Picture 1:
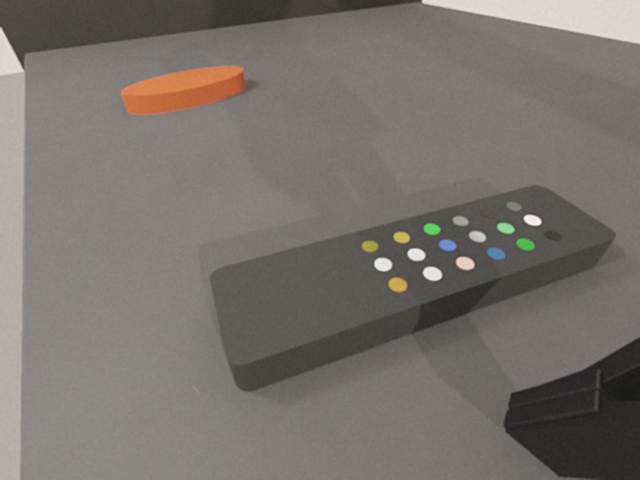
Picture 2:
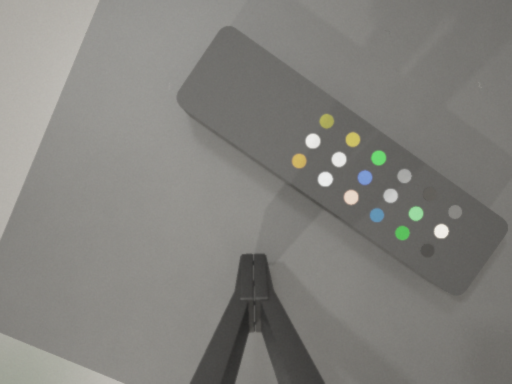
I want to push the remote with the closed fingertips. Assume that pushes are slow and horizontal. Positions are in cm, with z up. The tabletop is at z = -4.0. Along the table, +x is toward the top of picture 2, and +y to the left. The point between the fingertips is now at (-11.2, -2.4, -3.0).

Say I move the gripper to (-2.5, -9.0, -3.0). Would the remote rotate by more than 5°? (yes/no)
yes
